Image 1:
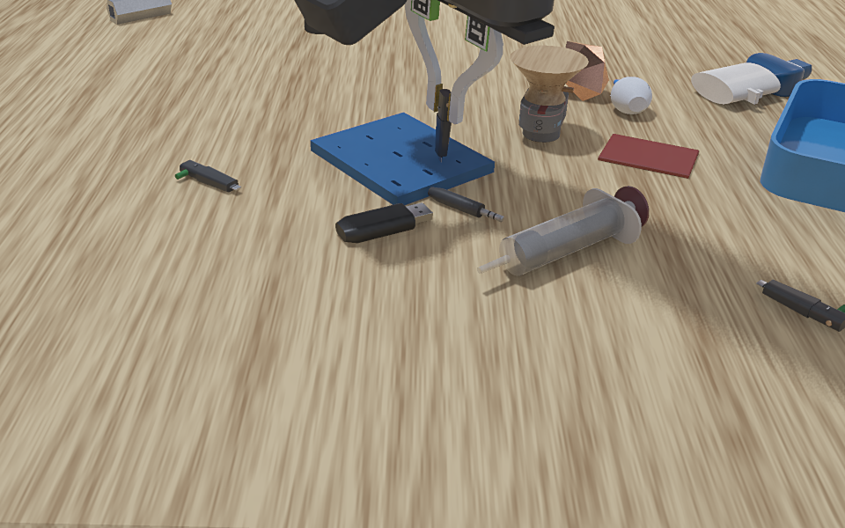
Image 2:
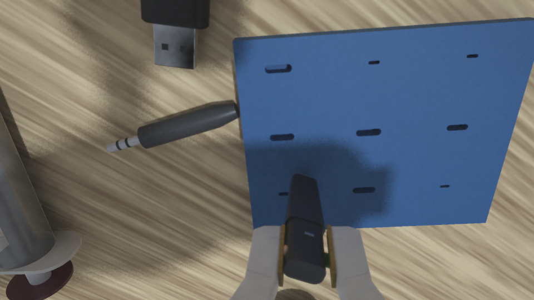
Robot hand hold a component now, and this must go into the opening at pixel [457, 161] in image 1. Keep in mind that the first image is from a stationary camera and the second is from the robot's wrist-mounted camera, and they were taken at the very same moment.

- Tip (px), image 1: (440,160)
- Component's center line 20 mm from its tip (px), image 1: (443,129)
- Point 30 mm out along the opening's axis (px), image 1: (460,113)
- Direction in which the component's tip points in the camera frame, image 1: [-0.06, 0.80, 0.60]
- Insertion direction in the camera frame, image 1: [-0.02, 0.84, 0.55]
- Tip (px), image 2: (303,175)
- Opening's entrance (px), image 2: (285,193)
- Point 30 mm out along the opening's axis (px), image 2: (288,255)
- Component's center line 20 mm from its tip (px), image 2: (303,210)
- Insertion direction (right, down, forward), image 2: [0.02, -0.45, 0.89]
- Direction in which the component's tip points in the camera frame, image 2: [0.09, -0.45, 0.89]
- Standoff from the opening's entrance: 0.3 mm
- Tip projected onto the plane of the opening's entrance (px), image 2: (303,174)
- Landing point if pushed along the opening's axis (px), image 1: (440,160)

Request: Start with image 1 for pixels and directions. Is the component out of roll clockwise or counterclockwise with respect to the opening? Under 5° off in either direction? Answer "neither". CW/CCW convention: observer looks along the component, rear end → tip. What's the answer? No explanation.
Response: Clockwise

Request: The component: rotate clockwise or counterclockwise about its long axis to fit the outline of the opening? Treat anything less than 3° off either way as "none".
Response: Counterclockwise

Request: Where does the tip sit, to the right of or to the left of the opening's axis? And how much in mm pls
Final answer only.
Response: Left, 10.3 mm

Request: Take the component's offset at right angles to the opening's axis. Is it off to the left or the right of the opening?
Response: left

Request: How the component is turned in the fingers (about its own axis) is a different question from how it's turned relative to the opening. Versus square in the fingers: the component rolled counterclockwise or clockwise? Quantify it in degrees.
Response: Clockwise, 21°

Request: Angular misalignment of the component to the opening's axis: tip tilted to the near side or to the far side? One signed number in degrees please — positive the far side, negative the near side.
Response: +4

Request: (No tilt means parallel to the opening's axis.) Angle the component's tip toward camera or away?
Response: toward

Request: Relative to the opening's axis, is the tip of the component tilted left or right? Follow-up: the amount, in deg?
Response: Left, 3°

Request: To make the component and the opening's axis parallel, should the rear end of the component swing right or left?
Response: Left

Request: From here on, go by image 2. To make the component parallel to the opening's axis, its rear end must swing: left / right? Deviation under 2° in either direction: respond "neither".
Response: Right

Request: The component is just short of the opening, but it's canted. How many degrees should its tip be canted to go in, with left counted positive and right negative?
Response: +4°
